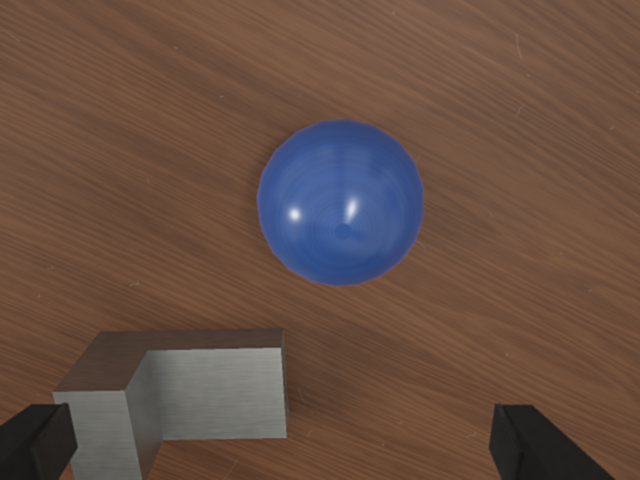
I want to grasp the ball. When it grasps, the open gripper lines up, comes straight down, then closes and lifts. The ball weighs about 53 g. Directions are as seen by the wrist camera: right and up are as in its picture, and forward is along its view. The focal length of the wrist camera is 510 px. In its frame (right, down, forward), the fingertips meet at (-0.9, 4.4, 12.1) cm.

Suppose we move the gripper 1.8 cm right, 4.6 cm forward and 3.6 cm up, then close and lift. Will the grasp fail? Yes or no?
Yes

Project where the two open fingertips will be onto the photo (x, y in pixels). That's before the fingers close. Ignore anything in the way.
(194, 263) and (498, 263)

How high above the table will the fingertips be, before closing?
3.9 cm

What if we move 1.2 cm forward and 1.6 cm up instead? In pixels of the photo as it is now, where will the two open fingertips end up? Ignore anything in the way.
(96, 348) and (475, 348)

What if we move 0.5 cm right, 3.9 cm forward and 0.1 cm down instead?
(150, 383) and (466, 383)

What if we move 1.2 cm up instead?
(74, 373) and (491, 373)
